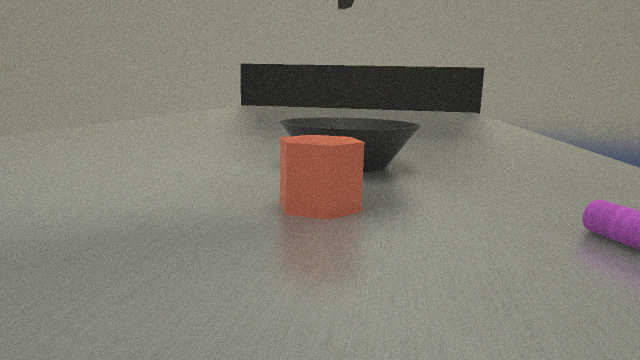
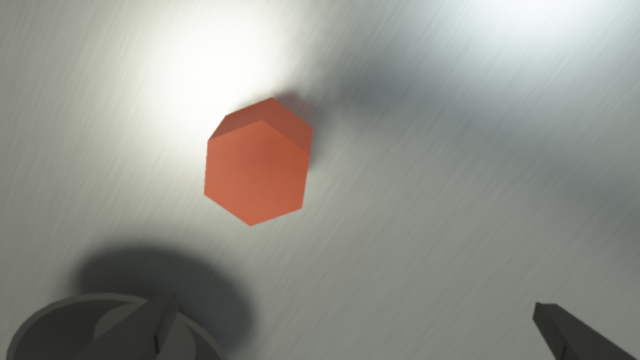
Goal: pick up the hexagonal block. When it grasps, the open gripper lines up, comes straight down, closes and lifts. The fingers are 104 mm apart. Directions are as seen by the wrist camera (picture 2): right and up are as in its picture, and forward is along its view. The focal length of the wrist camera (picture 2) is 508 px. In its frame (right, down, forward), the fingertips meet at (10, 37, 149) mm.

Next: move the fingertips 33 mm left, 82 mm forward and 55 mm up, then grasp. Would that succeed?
Yes.

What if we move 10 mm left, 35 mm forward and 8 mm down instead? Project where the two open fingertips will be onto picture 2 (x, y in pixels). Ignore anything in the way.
(177, 299) and (465, 306)

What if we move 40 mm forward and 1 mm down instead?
(209, 278) and (489, 284)
